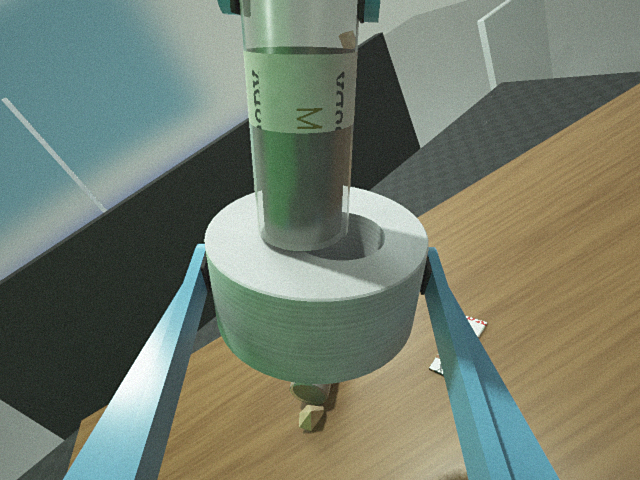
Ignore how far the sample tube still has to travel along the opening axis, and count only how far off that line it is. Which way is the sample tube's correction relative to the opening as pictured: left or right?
Right
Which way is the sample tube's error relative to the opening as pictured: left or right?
Left
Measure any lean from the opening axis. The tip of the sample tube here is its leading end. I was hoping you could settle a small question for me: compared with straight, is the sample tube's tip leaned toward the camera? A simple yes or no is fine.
Yes
